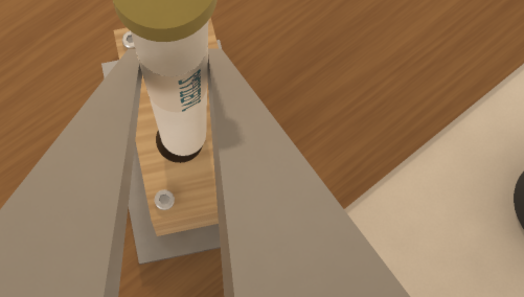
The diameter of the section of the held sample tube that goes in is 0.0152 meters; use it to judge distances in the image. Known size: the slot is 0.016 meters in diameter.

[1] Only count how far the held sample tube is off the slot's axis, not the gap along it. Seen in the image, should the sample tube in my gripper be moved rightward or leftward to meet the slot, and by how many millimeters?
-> Leftward, 1.3 mm
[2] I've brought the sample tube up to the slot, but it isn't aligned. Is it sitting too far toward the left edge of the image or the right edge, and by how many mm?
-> The right edge, 1.3 mm
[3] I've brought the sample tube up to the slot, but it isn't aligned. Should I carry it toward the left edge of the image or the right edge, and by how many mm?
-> The left edge, 1.3 mm
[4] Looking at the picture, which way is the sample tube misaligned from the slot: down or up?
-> Up
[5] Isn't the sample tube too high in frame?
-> Yes
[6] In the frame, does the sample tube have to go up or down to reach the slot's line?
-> It has to go down in the frame.
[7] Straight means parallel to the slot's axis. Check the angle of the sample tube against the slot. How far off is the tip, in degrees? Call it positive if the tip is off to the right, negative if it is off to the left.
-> +2°
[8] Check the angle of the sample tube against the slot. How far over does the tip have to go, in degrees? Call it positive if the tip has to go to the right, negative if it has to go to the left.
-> -2°
